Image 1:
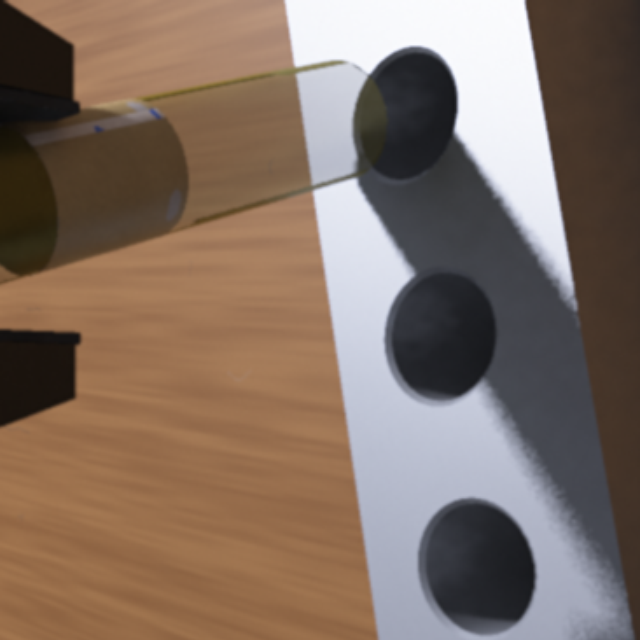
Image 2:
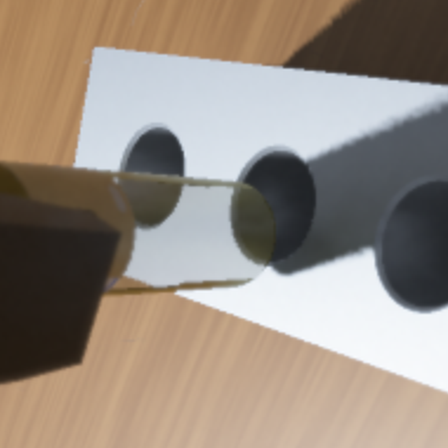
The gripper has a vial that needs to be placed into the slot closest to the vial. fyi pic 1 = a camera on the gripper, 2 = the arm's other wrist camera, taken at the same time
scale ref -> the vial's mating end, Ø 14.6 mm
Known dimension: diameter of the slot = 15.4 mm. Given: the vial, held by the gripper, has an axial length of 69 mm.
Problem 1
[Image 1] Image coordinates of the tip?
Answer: [343, 119]

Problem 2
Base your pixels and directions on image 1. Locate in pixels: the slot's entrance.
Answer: [403, 115]

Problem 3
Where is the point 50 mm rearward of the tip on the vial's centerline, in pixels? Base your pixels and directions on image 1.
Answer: [19, 199]

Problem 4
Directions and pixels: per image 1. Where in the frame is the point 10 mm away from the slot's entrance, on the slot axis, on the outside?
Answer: [347, 103]

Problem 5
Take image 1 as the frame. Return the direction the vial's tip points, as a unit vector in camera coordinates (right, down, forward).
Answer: [0.73, -0.31, 0.61]

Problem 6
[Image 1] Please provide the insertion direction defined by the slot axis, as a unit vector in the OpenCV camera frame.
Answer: [0.79, -0.01, 0.62]

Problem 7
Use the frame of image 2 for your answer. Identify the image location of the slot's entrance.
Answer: [271, 206]

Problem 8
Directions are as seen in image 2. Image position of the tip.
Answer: [232, 234]

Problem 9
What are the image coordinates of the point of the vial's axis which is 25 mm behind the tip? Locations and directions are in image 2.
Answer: [128, 233]

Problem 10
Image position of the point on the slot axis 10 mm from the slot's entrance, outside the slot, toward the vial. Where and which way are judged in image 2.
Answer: [218, 198]

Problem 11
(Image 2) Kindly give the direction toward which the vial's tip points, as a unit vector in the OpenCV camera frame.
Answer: [0.58, -0.12, 0.81]

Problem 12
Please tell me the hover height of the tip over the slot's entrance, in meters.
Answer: 0.006 m

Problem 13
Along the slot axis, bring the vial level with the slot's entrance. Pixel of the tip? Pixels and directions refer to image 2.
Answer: [261, 238]

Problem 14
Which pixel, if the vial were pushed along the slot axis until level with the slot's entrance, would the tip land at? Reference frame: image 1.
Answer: [374, 126]

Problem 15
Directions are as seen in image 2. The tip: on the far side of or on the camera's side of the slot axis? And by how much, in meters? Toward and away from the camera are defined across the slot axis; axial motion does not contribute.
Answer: Far side, 0.001 m

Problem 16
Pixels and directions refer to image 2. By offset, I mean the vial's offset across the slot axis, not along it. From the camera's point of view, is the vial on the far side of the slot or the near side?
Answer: The far side

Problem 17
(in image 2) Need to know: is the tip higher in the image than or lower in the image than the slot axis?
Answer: Lower

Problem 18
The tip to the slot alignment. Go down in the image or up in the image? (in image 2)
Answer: Up

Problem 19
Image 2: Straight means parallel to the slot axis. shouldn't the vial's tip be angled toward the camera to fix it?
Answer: yes

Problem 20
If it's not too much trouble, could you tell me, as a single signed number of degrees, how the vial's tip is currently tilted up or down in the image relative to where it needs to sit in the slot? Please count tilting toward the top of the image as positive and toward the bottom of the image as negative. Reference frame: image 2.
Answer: +3°

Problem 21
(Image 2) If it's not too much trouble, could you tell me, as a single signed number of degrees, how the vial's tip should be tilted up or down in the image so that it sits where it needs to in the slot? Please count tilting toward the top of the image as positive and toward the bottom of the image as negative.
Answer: -3°
